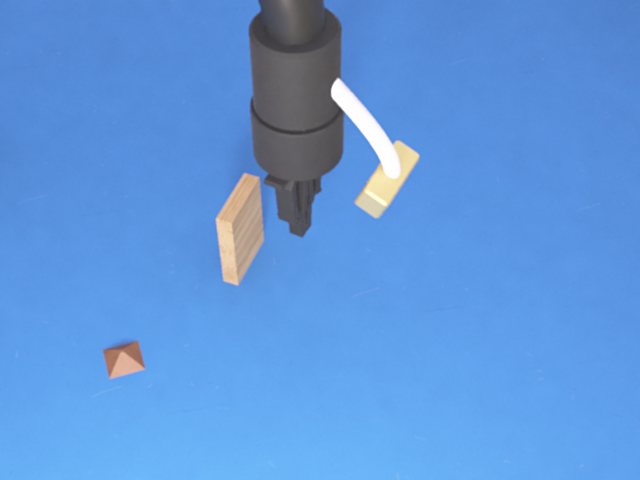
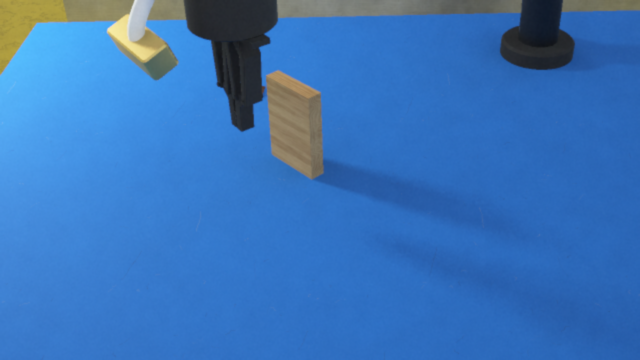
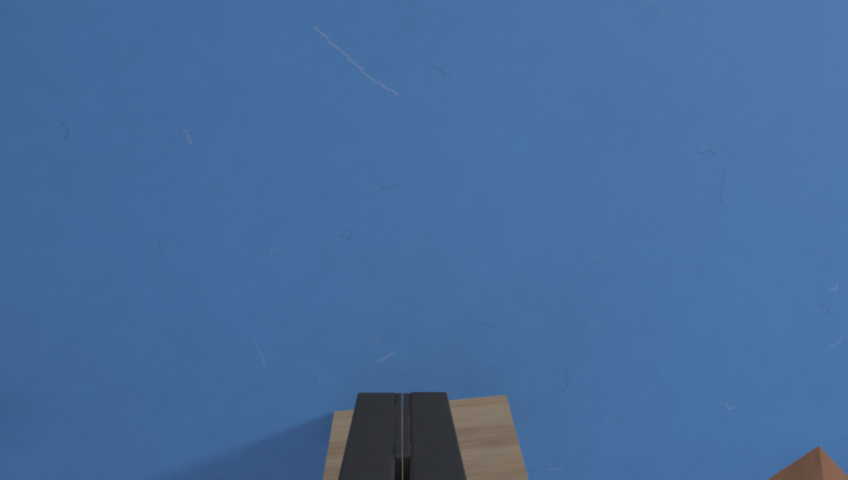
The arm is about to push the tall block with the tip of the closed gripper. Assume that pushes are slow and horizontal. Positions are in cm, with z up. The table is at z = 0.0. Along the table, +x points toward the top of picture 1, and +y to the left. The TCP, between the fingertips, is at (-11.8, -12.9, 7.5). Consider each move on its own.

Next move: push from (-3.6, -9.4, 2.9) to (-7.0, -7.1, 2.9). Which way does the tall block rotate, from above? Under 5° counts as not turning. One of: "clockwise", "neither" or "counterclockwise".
counterclockwise

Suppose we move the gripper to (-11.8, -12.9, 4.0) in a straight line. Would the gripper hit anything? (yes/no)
no

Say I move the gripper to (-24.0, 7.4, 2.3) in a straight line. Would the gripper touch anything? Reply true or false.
false

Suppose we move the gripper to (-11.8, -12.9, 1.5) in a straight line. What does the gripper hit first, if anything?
Nothing
